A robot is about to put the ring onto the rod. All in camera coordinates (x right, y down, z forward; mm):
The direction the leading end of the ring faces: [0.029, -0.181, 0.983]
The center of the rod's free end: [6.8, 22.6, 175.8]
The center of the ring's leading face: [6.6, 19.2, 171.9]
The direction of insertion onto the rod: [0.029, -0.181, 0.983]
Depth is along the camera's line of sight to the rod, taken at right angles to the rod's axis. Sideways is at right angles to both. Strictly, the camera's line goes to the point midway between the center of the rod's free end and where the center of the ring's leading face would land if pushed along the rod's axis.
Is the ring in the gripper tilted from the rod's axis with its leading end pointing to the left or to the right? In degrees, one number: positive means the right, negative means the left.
0

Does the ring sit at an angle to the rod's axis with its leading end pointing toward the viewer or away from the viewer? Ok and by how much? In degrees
0 degrees

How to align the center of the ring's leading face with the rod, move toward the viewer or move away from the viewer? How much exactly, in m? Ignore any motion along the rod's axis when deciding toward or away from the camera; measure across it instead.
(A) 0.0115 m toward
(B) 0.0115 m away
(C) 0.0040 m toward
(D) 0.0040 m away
D
